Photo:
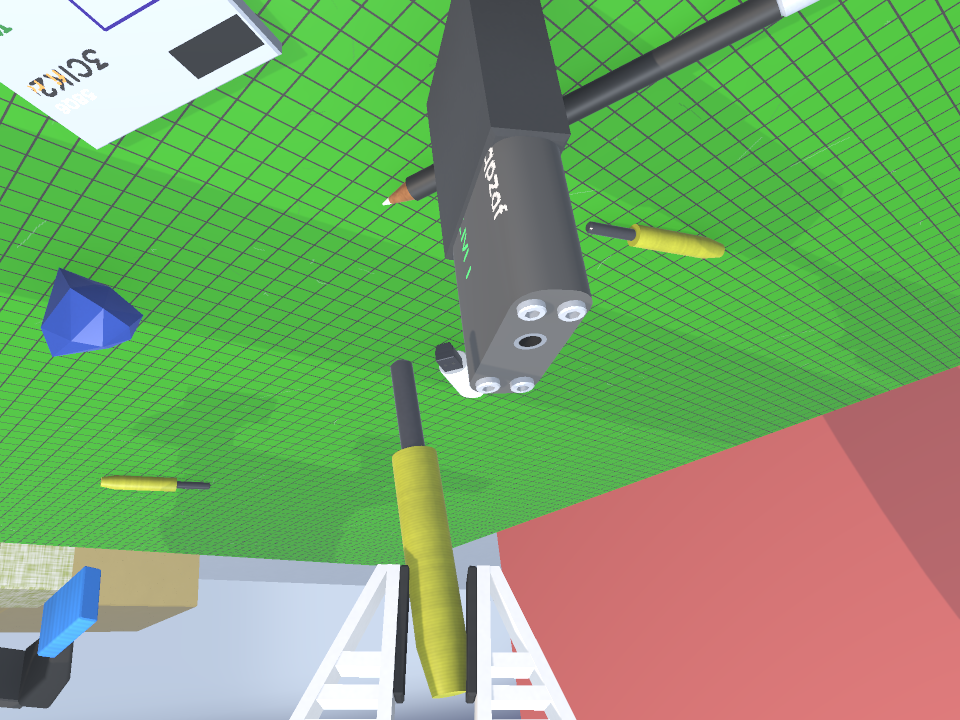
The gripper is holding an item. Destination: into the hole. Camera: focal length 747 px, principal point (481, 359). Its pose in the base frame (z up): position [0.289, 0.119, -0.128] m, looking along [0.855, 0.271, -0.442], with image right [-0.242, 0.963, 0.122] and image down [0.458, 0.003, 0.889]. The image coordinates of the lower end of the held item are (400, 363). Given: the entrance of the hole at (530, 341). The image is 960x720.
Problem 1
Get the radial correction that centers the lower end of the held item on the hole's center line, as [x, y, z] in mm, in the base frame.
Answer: [-4.2, 23.5, 0.0]
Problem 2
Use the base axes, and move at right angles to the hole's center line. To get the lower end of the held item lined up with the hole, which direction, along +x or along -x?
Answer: -x
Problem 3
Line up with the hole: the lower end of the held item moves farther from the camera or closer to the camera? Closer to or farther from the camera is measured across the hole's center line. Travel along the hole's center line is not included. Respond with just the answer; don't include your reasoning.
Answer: farther
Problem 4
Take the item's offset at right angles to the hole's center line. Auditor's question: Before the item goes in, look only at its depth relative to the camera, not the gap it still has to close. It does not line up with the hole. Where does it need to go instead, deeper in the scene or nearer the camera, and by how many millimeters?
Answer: Deeper in the scene, 2.5 mm
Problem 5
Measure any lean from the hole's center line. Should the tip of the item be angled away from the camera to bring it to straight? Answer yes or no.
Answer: no
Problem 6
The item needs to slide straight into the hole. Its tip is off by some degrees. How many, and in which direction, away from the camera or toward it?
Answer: 4 degrees, away from the camera.
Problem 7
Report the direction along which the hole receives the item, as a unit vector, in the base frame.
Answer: [0.00, 0.00, -1.00]
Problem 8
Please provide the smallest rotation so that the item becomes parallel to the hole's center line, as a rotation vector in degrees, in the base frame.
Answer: [2, 4, 0]
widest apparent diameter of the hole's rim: 23 px
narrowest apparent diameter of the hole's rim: 11 px
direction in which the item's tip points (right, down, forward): [-0.18, -0.85, 0.49]
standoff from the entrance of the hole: 2.4 mm
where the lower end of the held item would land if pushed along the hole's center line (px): (399, 351)
